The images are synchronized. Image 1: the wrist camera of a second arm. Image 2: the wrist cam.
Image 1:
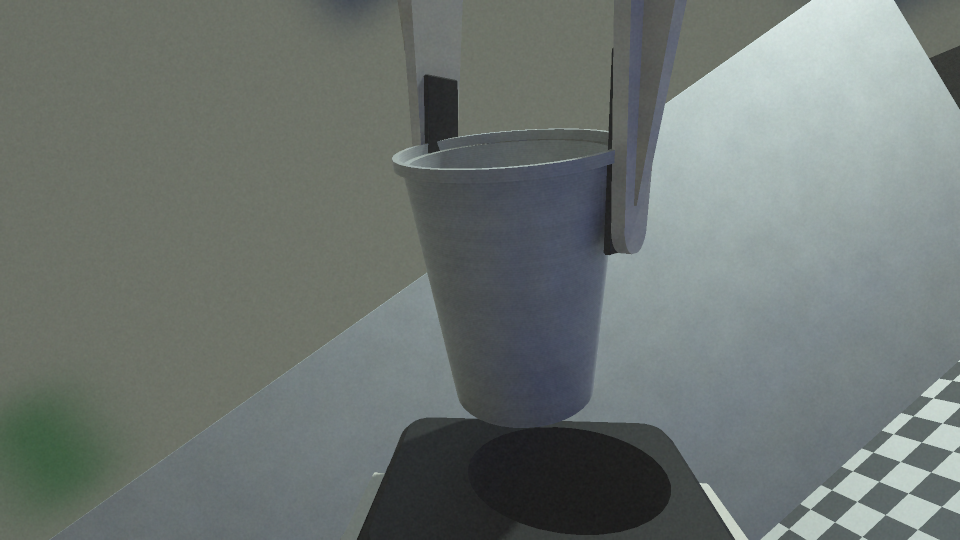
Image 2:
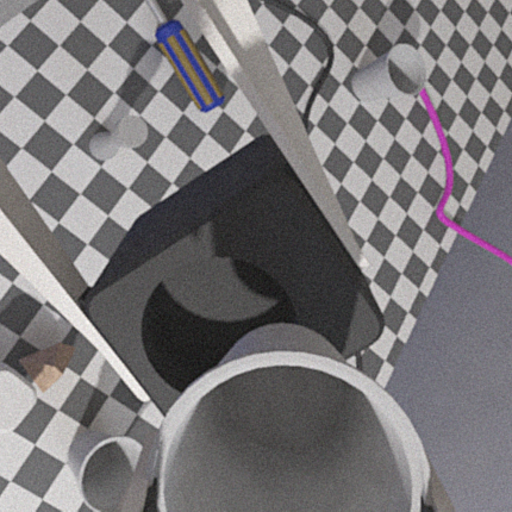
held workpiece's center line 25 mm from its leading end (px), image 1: (517, 277)
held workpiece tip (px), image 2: (283, 388)

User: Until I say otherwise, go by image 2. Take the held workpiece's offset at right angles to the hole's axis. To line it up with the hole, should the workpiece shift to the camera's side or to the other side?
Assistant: the camera's side

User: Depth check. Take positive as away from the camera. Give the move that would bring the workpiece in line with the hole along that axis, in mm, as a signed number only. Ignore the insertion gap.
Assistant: -8.2

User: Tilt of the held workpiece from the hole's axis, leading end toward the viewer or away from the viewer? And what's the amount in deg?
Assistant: away, 13°

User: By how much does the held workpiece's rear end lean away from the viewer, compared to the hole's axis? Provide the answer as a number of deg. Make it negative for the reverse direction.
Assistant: -13
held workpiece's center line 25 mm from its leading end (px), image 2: (284, 429)

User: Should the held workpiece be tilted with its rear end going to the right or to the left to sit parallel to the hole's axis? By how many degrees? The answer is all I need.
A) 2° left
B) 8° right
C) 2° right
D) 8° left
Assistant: C

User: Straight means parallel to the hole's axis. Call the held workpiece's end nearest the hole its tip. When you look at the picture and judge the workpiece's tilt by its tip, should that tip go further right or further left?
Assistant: The tip should go further left.
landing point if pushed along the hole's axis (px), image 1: (523, 433)
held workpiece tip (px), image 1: (524, 385)
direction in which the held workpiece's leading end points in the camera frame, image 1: [0.09, 0.93, 0.36]

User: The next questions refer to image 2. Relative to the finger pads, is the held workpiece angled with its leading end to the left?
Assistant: no
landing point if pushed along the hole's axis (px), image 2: (281, 363)
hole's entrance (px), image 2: (219, 332)
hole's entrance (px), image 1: (566, 471)
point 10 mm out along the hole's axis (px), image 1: (568, 422)
